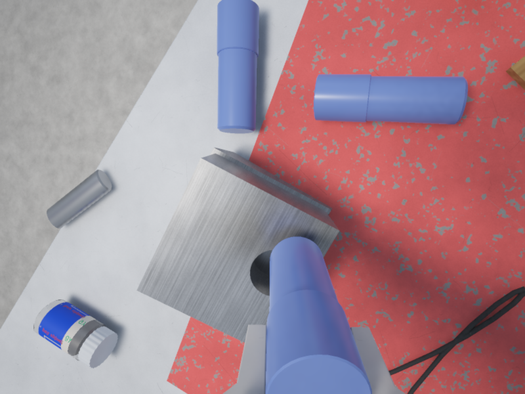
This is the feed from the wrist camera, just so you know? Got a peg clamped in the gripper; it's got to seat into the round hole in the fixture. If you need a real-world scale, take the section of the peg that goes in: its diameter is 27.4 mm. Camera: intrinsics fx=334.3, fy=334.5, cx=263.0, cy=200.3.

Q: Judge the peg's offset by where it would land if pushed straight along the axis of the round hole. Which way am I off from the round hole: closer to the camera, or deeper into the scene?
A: Closer to the camera.
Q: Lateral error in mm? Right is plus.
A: 12.2 mm
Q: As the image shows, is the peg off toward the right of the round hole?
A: Yes
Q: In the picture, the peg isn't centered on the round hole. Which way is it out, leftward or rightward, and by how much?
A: Rightward, 12.2 mm
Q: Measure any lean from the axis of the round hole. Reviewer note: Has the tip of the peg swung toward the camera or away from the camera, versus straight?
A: The tip has swung 5° toward the camera.
